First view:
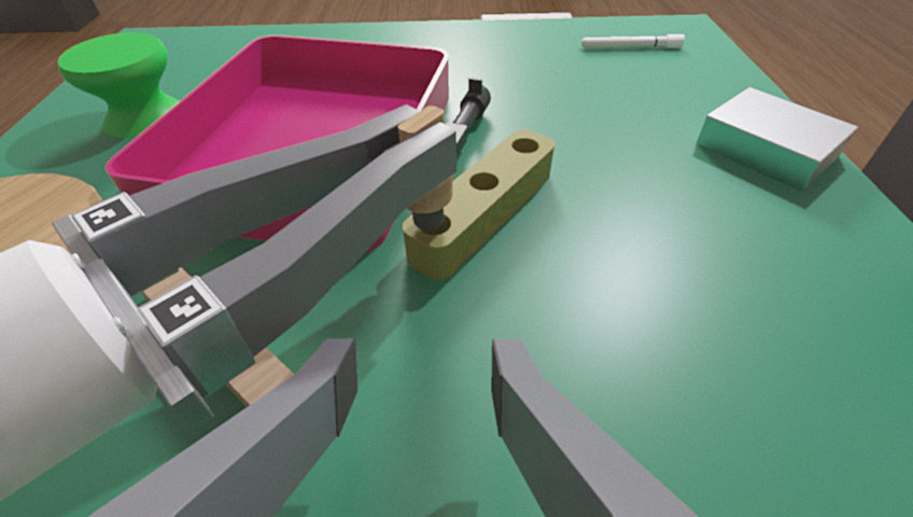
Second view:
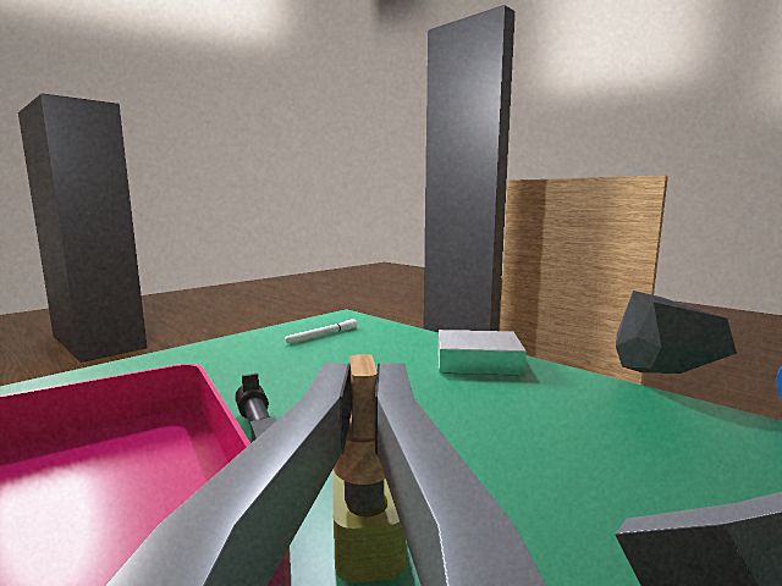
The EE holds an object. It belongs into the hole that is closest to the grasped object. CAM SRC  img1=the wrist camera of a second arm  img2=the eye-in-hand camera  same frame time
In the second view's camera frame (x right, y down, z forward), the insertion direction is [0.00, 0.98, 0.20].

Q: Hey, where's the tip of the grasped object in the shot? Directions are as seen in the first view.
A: (428, 220)
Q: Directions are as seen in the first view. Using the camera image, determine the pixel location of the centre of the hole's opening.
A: (434, 223)
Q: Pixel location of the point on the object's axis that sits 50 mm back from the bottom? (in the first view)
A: (422, 128)
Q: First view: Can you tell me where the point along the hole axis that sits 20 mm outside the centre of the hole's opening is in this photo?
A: (432, 191)
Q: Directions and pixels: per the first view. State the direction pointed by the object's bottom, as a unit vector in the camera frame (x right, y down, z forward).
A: [0.02, 0.69, 0.73]
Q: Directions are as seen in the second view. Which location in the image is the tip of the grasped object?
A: (364, 499)
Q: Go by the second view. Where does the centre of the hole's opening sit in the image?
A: (367, 502)
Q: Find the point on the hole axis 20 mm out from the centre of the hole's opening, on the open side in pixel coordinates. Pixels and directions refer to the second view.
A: (367, 456)
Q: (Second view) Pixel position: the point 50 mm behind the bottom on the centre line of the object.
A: (362, 376)
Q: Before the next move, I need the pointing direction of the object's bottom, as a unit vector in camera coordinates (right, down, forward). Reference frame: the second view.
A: [0.00, 0.98, 0.20]
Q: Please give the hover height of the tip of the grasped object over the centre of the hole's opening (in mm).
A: 3.7 mm
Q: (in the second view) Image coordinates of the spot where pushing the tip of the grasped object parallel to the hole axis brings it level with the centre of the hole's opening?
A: (364, 507)
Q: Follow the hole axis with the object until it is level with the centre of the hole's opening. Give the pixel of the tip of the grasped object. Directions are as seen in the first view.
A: (428, 225)
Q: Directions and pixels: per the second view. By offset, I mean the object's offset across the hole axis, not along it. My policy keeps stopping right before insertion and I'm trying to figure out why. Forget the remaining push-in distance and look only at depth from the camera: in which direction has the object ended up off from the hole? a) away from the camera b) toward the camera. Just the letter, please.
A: b
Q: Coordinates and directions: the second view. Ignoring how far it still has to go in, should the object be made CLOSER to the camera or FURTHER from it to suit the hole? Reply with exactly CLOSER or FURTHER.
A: FURTHER
